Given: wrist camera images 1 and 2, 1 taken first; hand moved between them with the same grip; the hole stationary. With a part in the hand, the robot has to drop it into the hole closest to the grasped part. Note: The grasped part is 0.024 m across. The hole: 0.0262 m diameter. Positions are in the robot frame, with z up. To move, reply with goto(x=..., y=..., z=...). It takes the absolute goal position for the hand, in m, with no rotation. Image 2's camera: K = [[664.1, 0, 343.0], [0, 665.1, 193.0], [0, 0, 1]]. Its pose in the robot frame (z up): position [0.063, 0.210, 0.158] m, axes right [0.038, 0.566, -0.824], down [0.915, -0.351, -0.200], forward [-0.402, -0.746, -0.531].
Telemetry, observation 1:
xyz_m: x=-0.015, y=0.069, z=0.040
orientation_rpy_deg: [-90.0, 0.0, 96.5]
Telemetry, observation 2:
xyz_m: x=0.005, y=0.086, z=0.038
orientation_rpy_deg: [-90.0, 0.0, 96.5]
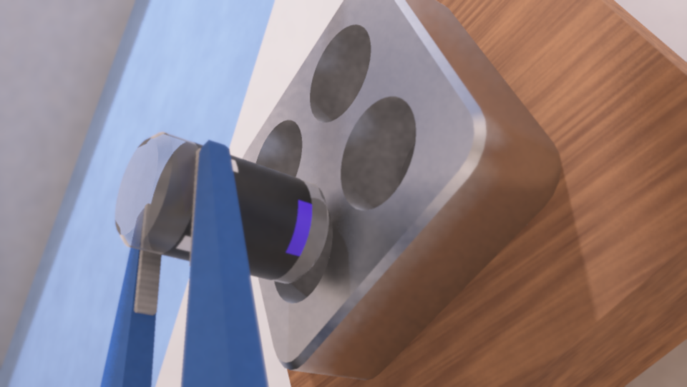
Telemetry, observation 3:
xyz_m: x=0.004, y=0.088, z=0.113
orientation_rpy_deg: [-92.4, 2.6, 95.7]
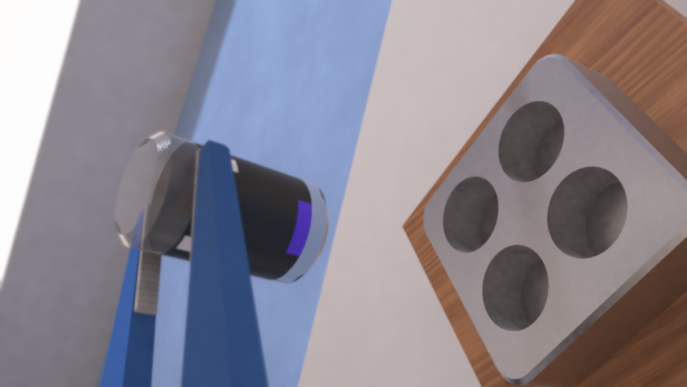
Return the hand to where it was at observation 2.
goto(x=0.005, y=0.086, z=0.038)
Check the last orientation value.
[-92.4, 2.6, 95.7]
